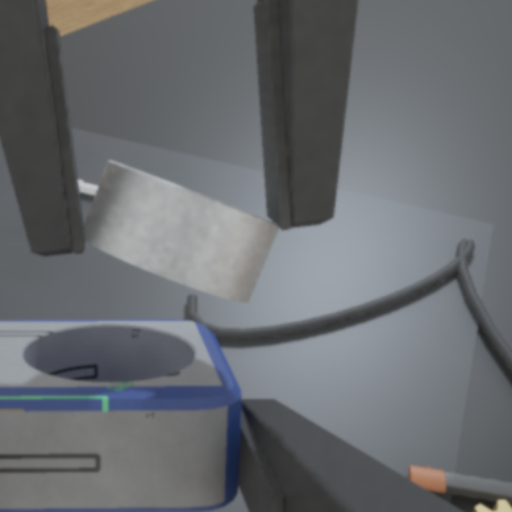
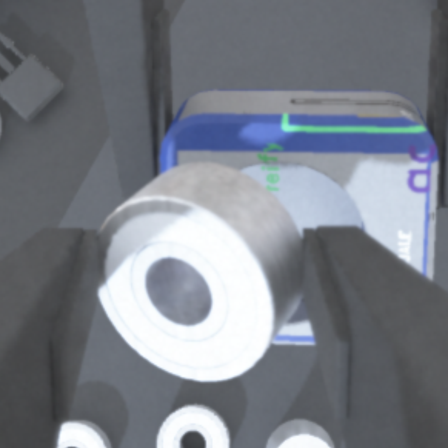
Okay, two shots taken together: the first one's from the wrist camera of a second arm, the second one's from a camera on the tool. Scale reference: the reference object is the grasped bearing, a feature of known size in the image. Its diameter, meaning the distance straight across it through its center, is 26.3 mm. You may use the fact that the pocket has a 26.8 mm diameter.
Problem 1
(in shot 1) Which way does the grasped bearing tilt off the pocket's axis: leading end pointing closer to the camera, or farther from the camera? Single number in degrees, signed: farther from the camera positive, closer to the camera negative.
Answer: -7
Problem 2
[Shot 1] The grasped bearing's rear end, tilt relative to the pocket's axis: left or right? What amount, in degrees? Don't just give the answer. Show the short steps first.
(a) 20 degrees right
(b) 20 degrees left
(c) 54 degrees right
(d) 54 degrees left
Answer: Leading end at (164, 267)
10 mm back along its center line: (189, 202)
If it were straight, that would be at (165, 198)
The difference has a component of 24.8 px right
At about 7.01 px/mm, that's 24.8 / 7.01 = 3.5 mm
Its rear end leans asin(3.5 / 10) = 20° that way, so its leading end points left
Answer: a
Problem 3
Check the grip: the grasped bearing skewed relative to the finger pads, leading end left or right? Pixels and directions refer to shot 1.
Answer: Left
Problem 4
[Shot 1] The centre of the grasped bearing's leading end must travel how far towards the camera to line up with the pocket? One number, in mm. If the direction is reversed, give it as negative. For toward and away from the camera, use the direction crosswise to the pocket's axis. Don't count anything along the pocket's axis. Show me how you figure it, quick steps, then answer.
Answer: Shot 1: leading end at (164, 267), pocket at (108, 350)
Shot 2: leading end at (218, 250), pocket at (278, 245)
Let g be the gap along the axis, d the offset away from shot 1's camera, and s the offset to the right in shot 1
s ≈ 8.2 mm
In shot 1 it looks 12.0 mm out along the axis: 0.94 g + 0.33 d - 0.01 s = 12.0
In shot 2 it looks 1.3 mm out along the axis: 0.41 g + 0.91 d = 1.3
Solving: g = 14.7 mm, d = -5.2 mm
Answer: -5.2
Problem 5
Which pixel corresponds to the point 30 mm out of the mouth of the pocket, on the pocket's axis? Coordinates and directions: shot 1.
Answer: (108, 157)
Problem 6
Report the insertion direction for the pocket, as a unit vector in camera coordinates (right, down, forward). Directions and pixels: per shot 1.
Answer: [0.00, 0.97, 0.23]
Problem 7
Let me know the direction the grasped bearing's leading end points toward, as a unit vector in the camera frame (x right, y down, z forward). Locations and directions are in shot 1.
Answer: [-0.36, 0.93, 0.12]
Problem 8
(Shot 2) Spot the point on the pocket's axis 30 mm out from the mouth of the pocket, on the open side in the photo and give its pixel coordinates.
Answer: (272, 346)
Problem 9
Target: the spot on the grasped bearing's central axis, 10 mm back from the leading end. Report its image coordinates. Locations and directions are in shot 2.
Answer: (184, 285)
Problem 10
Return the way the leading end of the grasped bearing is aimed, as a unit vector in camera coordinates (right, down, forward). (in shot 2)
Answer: [0.45, -0.31, 0.84]
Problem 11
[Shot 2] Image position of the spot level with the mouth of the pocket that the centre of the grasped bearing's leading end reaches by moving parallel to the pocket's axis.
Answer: (227, 211)
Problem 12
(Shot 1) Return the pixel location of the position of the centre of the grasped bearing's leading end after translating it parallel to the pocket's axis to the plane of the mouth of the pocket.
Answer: (162, 361)
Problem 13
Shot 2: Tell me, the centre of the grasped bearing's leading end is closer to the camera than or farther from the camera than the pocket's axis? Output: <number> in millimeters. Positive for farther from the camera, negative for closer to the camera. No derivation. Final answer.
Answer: -4.4
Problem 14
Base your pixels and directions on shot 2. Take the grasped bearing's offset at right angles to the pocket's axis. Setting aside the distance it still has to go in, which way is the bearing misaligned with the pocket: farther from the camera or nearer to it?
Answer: Nearer
